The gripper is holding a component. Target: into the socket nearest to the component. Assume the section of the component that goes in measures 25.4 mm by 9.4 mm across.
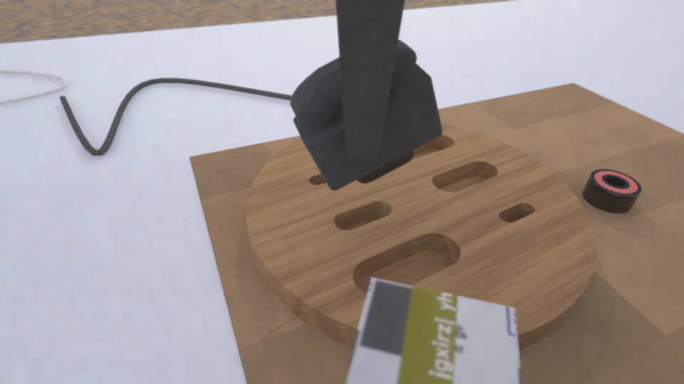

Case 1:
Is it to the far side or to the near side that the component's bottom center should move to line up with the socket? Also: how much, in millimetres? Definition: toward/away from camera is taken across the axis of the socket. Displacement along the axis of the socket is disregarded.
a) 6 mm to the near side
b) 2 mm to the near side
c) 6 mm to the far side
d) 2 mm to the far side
b
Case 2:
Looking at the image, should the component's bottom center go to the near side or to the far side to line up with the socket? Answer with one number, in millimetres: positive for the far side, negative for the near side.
-2
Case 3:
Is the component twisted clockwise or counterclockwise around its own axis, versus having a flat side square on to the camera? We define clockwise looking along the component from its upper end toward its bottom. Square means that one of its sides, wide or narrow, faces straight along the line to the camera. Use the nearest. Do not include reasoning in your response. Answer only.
counterclockwise
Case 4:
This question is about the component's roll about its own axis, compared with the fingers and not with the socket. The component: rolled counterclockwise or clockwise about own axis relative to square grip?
counterclockwise
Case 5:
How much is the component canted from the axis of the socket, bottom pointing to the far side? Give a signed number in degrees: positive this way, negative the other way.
15
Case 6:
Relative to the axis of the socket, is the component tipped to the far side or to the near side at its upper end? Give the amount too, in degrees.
15° to the near side
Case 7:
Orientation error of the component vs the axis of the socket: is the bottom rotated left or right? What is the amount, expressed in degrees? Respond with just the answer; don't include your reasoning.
19° right
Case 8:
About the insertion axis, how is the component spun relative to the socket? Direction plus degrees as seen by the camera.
CW 12°
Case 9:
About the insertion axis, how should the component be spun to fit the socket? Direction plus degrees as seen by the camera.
CCW 12°
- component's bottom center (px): (384, 165)
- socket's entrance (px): (363, 214)
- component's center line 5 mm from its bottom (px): (381, 156)
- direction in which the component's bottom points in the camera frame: [0.33, 0.61, 0.72]
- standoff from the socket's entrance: 24 mm
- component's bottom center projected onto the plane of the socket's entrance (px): (380, 212)
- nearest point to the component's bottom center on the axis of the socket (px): (366, 166)
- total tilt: 24°
